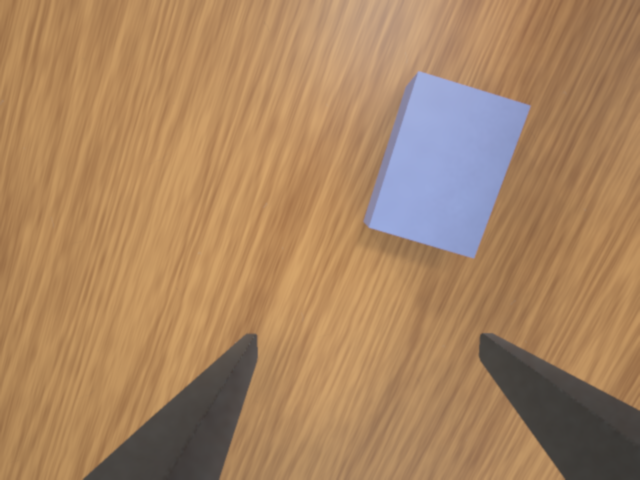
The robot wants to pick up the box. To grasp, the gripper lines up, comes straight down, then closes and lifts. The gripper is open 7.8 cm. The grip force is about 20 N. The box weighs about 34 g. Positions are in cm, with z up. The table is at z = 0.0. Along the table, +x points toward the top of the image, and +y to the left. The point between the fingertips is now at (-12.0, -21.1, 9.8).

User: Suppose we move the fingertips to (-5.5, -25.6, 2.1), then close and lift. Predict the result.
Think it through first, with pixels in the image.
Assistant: Open fingertips: (365, 168) and (512, 166)
Their height above the table: 2.1 cm
Way in: clear.
The fingers overlap it by 0.7 cm from their tips.
Width at the pads: 6.4 cm
Once gripped, the pads press on it about 15° from head-on.
Weight: about 34 g
Center of mass: (438, 169), 0.1 cm horizontally from the middle of where it's gripped
The pads can hold that.
Answer: It's held firmly, and lifts cleanly.

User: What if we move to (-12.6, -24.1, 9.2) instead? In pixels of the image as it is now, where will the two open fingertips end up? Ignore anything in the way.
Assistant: (340, 353) and (553, 352)

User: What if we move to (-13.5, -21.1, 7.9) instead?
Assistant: (267, 359) and (457, 359)

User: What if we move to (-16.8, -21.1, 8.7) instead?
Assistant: (266, 442) and (459, 443)
